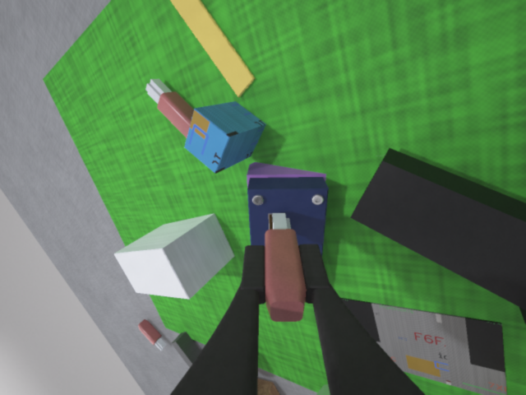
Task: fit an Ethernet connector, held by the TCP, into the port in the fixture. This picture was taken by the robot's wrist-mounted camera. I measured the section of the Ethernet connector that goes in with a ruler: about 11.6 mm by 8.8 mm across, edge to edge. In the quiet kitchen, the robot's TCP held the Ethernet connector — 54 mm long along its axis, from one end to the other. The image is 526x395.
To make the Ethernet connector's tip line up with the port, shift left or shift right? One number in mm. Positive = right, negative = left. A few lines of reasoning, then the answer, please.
Tip at (278, 221), port at (275, 223)
Gap along the axis ≈ 2.7 mm
Pushed straight in, it lands at (278, 219)
Its miss has a component of 3.2 px right
Scale that way ≈ 1.83 px/mm
Offset = 3.2 / 1.83 = 1.7 mm
So: -1.7

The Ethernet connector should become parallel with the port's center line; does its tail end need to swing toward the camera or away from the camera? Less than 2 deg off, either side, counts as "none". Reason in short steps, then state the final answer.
If it were straight, the Ethernet connector would be seen about 32° from end-on
It's seen about 35° from end-on
Its tail end leans 35 - 32 = 3° away from the camera, so its tip points toward the camera
So: Toward

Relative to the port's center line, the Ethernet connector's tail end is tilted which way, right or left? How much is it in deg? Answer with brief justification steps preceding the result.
Tip at (278, 221)
50 mm back along its center line: (286, 302)
If it were straight, that would be at (282, 298)
The difference has a component of 3.6 px right
At about 2.82 px/mm, that's 3.6 / 2.82 = 1.3 mm
Its tail end leans asin(1.3 / 50) = 1° that way, so its tip points left
So: Right, 1 deg

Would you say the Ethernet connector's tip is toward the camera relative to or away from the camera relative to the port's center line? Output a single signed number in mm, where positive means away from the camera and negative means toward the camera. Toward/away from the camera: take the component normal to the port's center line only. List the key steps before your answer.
Tip at (278, 221), port at (275, 223)
Gap along the axis ≈ 2.7 mm
Pushed straight in, it lands at (278, 219)
Its miss has a component of 4.3 px toward the camera
Scale that way ≈ 1.56 px/mm
Offset = 4.3 / 1.56 = 2.8 mm
So: -2.8

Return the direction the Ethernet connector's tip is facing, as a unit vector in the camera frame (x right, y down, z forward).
[0.01, -0.47, 0.88]

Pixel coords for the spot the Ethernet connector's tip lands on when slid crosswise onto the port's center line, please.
(275, 226)

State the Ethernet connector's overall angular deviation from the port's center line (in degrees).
3 deg

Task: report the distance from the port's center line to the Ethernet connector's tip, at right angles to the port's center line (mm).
3.3 mm
